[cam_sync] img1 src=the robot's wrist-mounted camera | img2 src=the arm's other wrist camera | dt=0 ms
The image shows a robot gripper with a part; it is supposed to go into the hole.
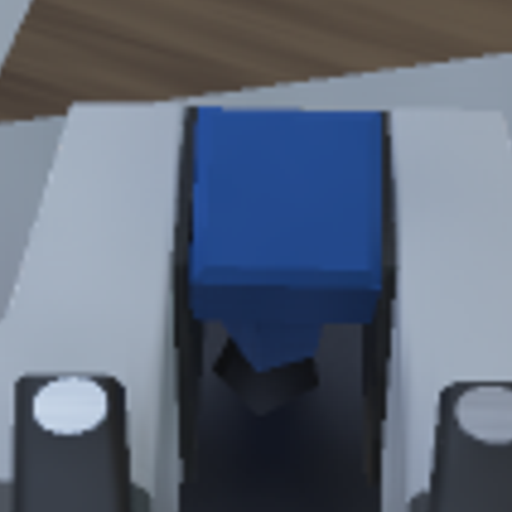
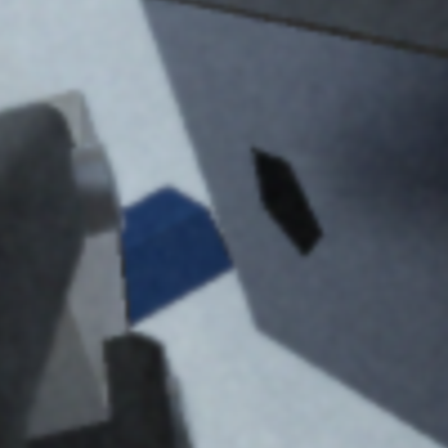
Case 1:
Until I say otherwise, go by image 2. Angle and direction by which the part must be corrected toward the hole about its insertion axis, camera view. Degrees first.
10° counterclockwise
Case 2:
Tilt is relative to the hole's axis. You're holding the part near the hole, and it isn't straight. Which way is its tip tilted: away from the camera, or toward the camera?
away
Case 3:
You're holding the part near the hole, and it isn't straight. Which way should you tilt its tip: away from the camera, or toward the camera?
toward
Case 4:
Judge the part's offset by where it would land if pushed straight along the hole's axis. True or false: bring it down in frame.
True
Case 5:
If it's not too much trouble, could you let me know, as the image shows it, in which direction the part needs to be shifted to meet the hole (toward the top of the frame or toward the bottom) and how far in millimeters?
Toward the bottom of the frame, 0.9 mm
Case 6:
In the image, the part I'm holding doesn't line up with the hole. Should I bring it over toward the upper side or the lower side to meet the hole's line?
lower
